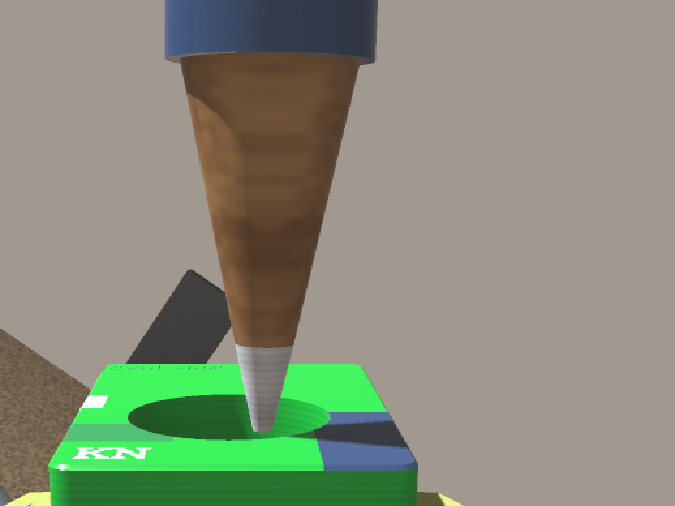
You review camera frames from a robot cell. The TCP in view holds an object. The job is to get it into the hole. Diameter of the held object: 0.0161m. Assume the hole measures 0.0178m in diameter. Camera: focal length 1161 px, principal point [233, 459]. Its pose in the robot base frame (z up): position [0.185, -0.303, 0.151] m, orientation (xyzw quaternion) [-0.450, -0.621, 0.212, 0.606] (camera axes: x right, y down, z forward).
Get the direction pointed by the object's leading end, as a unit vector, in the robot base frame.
[0.05, 0.55, -0.83]
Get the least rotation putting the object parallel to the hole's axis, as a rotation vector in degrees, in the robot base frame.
[1, 0, 0]
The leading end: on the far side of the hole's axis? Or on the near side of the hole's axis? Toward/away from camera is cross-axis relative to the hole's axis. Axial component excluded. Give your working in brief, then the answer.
Leading end at [262, 430], hole at [229, 415]
Gap along the axis ≈ 0.2 mm
Pushed straight in, it lands at [262, 432]
Its miss has a component of 16.4 px to the near side
Scale that way ≈ 2.72 px/mm
Offset = 16.4 / 2.72 = 6.0 mm
Final answer: Near side
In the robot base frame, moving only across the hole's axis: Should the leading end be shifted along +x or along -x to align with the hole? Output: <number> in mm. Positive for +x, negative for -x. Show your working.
Move right ≈ -2.9 mm, along [0.15, 0.81, 0.56]
Move to the far side ≈ 6.0 mm, along [-0.99, 0.15, 0.05]
x: -2.9 × 0.15 + 6.0 × -0.99 = -6.4 mm
Final answer: -6.4
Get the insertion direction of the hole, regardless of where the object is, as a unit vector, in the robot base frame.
[0.04, 0.56, -0.83]
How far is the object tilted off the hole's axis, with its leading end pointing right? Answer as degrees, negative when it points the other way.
-1
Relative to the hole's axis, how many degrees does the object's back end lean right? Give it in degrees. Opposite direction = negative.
1
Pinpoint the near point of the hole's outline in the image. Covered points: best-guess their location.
[227, 440]
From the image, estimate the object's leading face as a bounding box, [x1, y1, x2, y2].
[253, 427, 272, 432]
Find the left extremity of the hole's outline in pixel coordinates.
[128, 415]
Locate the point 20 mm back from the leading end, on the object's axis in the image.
[267, 181]
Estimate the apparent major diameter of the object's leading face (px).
19
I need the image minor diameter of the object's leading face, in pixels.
4
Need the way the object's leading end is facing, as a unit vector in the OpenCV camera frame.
[-0.01, 0.97, 0.25]
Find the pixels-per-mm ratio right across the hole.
11.4
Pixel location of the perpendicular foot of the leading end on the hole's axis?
[229, 413]
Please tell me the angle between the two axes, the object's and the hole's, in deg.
1
